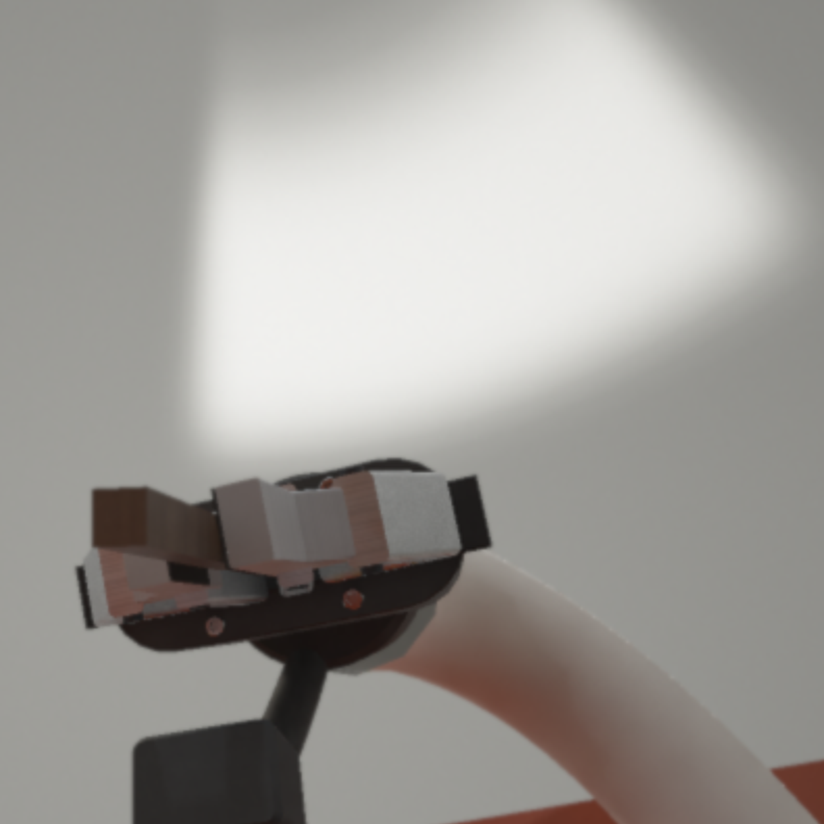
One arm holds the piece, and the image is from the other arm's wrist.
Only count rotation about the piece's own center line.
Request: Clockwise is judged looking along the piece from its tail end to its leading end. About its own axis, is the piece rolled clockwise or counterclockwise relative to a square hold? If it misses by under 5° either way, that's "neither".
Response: counterclockwise
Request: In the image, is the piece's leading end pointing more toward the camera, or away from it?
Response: toward
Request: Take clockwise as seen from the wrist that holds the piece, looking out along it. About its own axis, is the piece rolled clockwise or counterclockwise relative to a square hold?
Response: counterclockwise
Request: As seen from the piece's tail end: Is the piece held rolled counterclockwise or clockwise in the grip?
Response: counterclockwise
